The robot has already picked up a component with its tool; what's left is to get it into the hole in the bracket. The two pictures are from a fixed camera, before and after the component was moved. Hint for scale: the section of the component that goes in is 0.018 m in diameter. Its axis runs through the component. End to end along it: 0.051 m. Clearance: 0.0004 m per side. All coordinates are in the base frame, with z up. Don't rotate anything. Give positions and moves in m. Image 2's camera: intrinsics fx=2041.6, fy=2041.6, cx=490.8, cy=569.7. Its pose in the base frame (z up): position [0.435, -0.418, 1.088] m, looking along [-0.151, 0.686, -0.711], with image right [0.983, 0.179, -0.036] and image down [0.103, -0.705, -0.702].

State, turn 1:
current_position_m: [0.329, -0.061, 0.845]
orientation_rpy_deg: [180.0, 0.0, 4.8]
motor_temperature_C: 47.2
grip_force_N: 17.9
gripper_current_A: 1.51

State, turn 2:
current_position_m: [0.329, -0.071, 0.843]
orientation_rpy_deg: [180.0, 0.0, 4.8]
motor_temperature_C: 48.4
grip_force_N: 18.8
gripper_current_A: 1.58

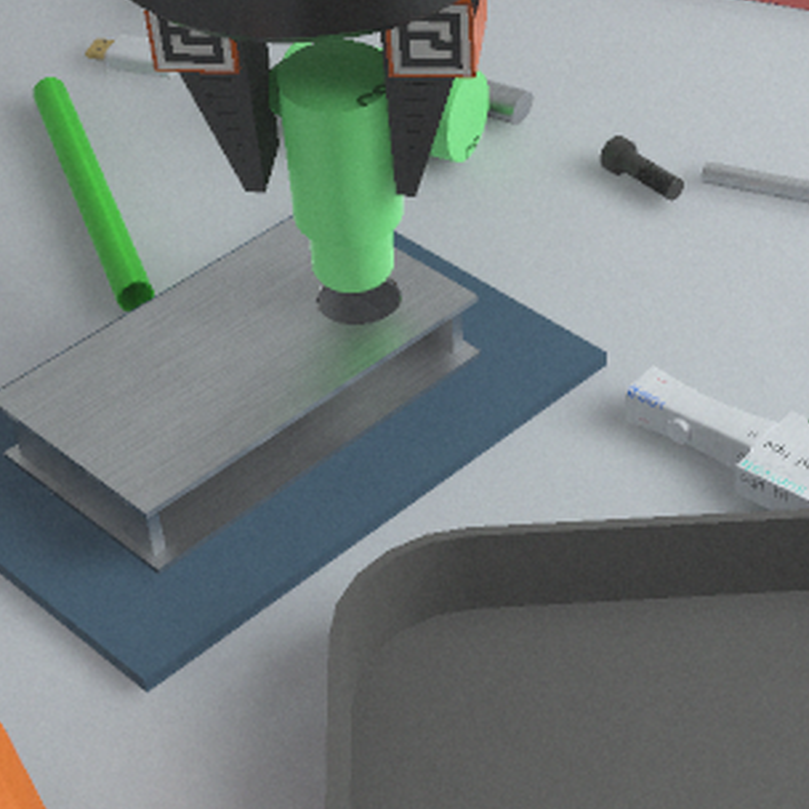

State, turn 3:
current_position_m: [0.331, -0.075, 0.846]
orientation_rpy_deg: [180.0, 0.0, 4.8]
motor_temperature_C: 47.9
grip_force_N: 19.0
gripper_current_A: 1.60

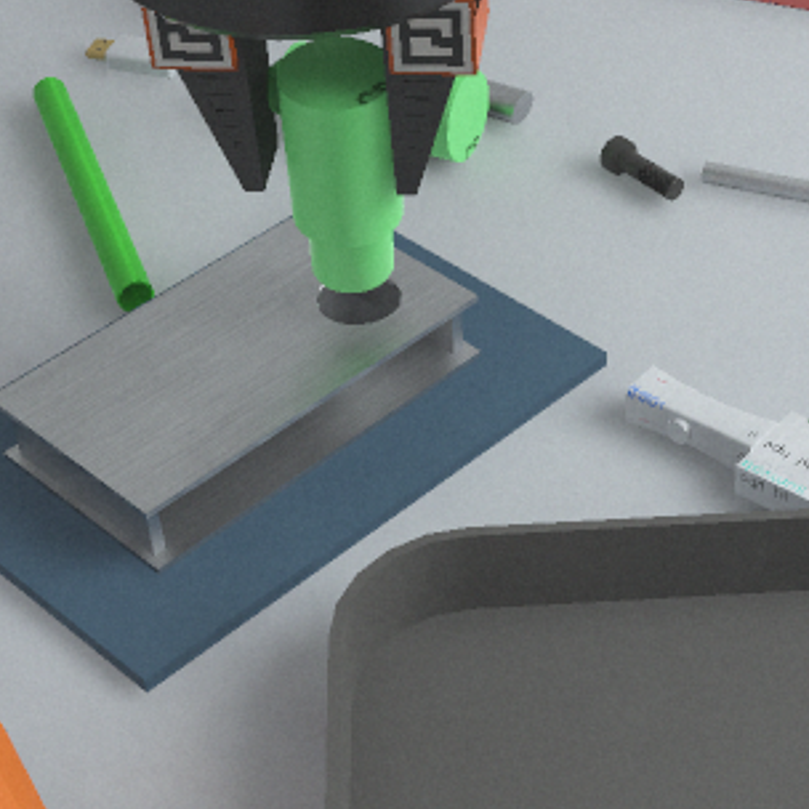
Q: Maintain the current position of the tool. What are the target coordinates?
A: [0.331, -0.075, 0.846]
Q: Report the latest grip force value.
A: 19.0 N
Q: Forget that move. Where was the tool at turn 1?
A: [0.329, -0.061, 0.845]
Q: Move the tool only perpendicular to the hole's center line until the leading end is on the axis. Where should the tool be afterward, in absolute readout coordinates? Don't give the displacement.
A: [0.331, -0.072, 0.846]
